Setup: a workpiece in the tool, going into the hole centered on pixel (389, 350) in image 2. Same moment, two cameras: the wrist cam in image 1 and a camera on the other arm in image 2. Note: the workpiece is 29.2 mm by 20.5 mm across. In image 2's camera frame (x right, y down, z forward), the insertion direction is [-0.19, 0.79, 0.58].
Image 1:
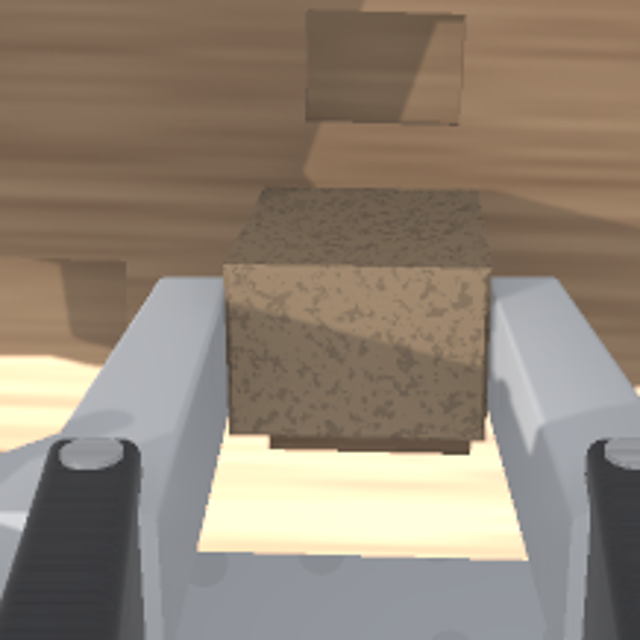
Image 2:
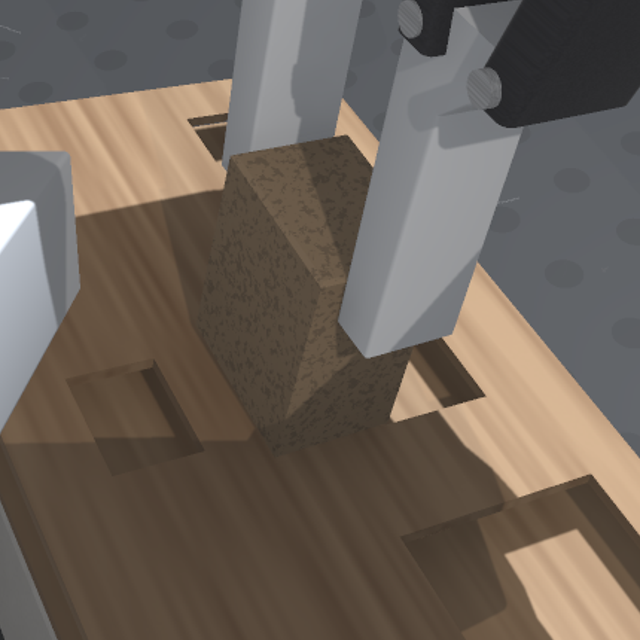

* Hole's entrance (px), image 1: (372, 386)
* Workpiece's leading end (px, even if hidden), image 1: (370, 258)
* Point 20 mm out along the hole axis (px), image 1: (374, 445)
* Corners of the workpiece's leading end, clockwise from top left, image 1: (269, 190), (472, 193), (468, 324), (272, 321)
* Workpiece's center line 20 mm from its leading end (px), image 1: (363, 304)
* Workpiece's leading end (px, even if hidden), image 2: (289, 375)
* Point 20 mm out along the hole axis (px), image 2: (412, 261)
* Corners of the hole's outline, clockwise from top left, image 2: (295, 305), (399, 281), (486, 396), (377, 427)
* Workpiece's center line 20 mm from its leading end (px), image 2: (313, 288)
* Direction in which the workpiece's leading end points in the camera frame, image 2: [-0.23, 0.76, 0.61]
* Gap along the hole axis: 1.0 mm
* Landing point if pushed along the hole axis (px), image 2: (288, 380)
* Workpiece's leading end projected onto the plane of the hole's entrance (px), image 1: (370, 256)

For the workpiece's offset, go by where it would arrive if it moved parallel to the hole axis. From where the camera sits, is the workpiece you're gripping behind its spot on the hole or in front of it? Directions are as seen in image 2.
In front

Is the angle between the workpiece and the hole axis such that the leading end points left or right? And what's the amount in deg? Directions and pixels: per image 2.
Left, 2.3 deg

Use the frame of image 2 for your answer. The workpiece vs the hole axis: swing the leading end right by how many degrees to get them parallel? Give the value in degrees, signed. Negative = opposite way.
2.3

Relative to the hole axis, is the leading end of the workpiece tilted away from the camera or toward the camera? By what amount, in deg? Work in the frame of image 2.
Away, 2.3 deg

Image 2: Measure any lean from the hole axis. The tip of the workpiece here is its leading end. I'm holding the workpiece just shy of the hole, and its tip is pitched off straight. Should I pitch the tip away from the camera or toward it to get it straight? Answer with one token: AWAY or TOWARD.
TOWARD

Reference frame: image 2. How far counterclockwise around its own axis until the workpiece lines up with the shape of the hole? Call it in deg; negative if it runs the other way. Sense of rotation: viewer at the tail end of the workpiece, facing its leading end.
-1.8

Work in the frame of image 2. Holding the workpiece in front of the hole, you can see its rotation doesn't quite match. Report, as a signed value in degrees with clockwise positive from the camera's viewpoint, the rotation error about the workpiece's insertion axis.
-1.8 degrees

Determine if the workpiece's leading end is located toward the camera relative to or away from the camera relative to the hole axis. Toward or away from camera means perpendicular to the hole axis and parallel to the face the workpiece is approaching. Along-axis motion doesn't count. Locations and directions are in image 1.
Toward

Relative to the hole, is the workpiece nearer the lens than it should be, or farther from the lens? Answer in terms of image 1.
Nearer
